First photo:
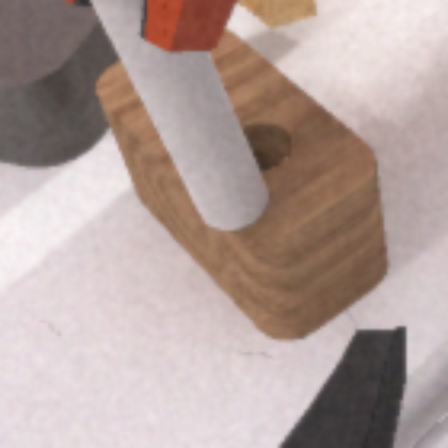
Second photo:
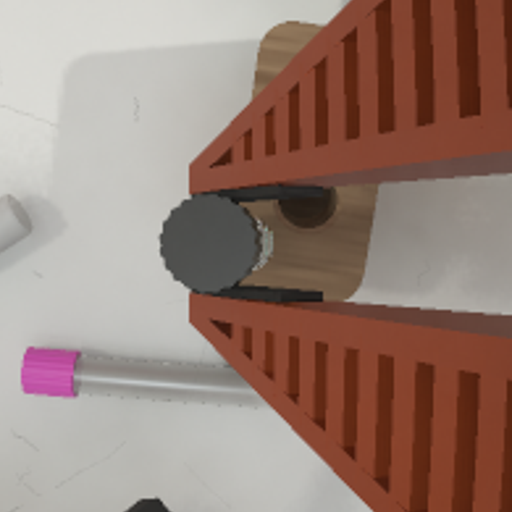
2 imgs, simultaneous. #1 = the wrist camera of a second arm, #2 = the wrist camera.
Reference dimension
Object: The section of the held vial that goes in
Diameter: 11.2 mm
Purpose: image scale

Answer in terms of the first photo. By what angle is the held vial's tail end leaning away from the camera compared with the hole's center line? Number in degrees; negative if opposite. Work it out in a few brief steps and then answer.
If it were straight, the held vial would be seen about 42° from end-on
It's seen about 46° from end-on
Its tail end leans 46 - 42 = 4° farther from the camera, so its tip points closer to the camera
=> +4
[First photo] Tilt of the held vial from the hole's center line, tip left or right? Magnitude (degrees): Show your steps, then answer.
Tip at [236, 206]
30 mm back along its center line: [170, 65]
If it were straight, that would be at [196, 66]
The difference has a component of 25.4 px left
At about 7.43 px/mm, that's 25.4 / 7.43 = 3.4 mm
Its tail end leans asin(3.4 / 30) = 7° that way, so its tip points right
=> Right, 7°
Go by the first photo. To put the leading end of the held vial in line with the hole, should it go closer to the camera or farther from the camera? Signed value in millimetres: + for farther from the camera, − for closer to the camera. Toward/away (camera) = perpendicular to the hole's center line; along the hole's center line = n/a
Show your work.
Tip at [236, 206], hole at [256, 142]
Gap along the axis ≈ 0.8 mm
Pushed straight in, it lands at [237, 209]
Its miss has a component of 60.7 px closer to the camera
Scale that way ≈ 4.3 px/mm
Offset = 60.7 / 4.3 = 14.1 mm
=> +14.1
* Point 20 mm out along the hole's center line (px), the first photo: [234, 53]
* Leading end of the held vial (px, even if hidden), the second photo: [246, 243]
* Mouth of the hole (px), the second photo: [308, 199]
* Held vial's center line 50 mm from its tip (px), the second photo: [214, 243]
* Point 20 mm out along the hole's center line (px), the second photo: [312, 206]
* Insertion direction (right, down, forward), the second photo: [0.15, -0.12, 0.98]
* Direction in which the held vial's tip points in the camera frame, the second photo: [0.21, -0.01, 0.98]
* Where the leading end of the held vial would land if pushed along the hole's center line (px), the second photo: [246, 243]
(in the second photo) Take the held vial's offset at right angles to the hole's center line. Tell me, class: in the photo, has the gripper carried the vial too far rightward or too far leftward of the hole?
It has carried it too far leftward.
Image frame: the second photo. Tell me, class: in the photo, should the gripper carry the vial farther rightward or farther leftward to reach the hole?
It should carry it farther rightward.
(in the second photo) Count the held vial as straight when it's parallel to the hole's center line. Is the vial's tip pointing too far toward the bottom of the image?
Yes
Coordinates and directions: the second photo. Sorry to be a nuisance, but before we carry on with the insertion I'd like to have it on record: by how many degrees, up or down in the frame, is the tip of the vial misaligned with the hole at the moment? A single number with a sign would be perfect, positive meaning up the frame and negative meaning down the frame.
-6°
